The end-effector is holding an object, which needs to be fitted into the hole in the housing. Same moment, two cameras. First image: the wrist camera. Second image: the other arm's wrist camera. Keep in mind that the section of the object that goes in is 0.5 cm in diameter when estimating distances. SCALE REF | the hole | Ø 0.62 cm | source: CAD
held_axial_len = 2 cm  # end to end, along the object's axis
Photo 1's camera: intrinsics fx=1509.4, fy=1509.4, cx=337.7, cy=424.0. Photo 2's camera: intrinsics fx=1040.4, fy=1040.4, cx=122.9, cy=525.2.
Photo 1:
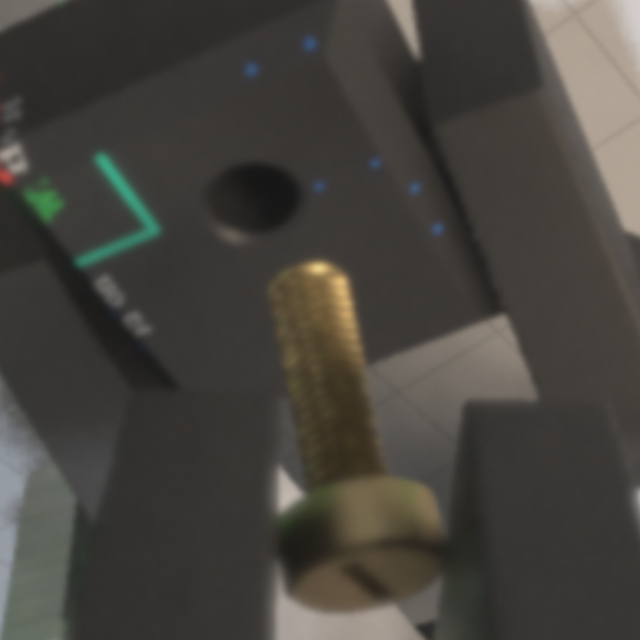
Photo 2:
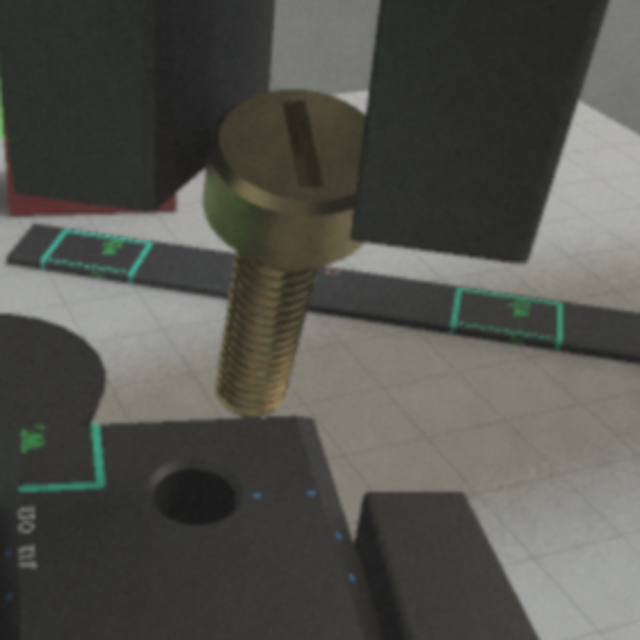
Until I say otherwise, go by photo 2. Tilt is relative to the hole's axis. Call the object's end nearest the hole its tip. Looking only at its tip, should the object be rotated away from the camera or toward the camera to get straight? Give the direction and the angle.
Toward the camera, 14°
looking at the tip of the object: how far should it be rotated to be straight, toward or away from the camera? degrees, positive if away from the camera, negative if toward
-14°
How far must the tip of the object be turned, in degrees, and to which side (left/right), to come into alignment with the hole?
3 degrees, right
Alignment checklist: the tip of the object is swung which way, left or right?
left
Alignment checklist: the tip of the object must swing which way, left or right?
right
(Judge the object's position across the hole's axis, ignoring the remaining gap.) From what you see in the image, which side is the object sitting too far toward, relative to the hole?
The right
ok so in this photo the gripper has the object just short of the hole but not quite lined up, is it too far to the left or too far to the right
too far to the right
